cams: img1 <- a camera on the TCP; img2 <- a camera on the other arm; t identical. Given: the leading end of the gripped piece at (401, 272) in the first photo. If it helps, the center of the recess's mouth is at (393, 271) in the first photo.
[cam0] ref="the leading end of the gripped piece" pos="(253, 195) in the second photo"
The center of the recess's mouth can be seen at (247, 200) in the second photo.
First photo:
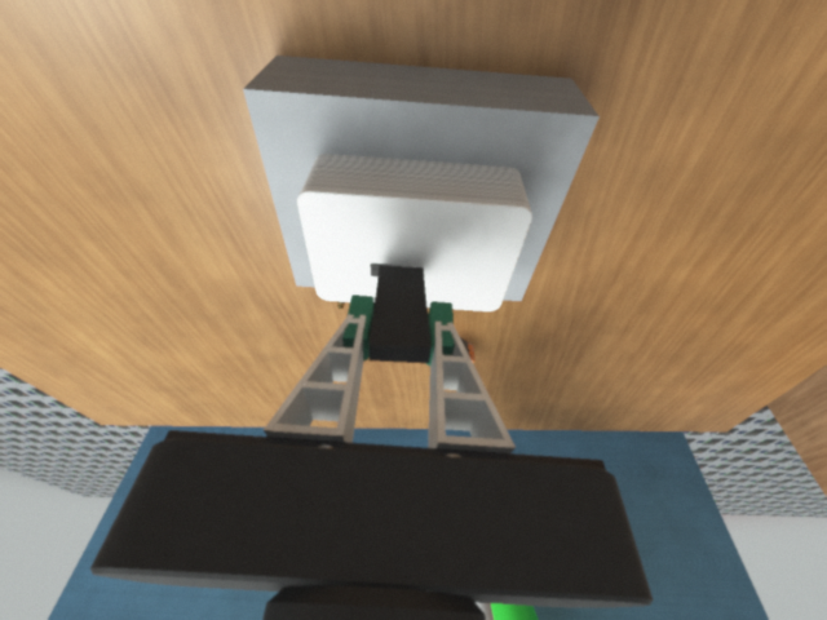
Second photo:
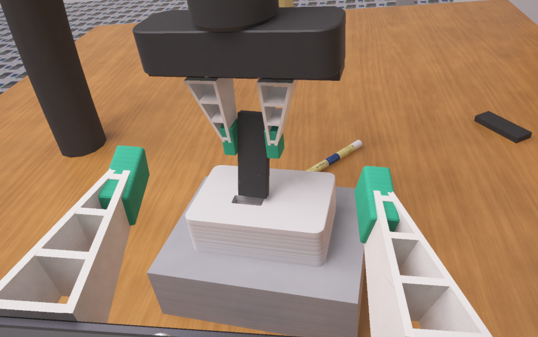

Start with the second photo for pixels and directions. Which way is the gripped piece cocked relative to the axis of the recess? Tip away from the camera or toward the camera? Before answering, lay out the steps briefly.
If it were straight, the gripped piece would be seen about 52° from end-on
It's seen about 66° from end-on
Its back end leans 66 - 52 = 14° away from the camera, so its tip points toward the camera
Answer: Toward
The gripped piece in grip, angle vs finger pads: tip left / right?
Left
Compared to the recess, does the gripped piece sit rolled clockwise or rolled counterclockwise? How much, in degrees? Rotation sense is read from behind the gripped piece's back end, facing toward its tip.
Clockwise, 1 deg
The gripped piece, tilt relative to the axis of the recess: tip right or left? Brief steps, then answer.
Tip at (253, 195)
50 mm back along its center line: (253, 130)
If it were straight, that would be at (244, 138)
The difference has a component of 10.5 px right
At about 1.44 px/mm, that's 10.5 / 1.44 = 7.3 mm
Its back end leans asin(7.3 / 50) = 8° that way, so its tip points left
Answer: Left
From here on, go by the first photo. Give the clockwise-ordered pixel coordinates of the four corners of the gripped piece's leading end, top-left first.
(380, 265), (422, 267), (421, 280), (379, 277)
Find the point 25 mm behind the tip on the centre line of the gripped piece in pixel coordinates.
(400, 298)
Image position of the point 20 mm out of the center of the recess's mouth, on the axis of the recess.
(390, 300)
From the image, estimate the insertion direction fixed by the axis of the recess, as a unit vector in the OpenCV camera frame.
[0.04, -0.76, 0.65]
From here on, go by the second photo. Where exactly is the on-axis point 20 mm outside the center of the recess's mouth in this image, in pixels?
(244, 179)
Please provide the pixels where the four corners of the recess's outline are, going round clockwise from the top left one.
(235, 194), (264, 197), (261, 205), (230, 203)
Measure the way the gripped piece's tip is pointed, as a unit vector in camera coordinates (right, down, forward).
[-0.02, 0.93, 0.36]
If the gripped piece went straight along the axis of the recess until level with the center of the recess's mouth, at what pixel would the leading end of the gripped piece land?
(254, 198)
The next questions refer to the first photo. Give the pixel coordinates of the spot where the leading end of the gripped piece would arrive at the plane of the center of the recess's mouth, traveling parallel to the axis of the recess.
(401, 268)
